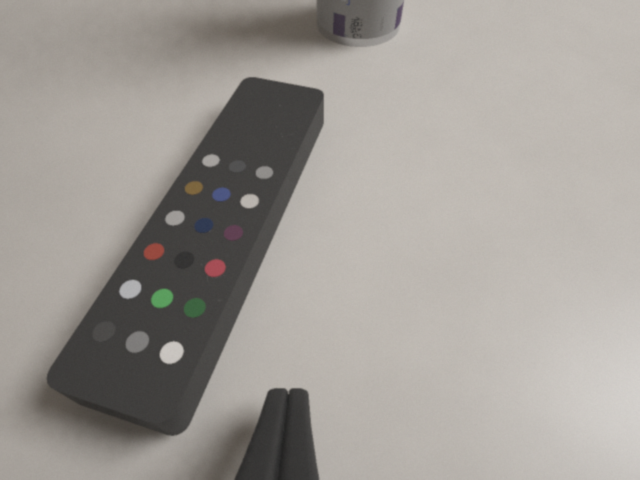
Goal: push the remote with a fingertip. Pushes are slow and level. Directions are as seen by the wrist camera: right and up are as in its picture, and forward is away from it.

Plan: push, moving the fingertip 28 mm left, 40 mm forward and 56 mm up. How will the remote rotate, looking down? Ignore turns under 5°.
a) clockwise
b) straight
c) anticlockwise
a
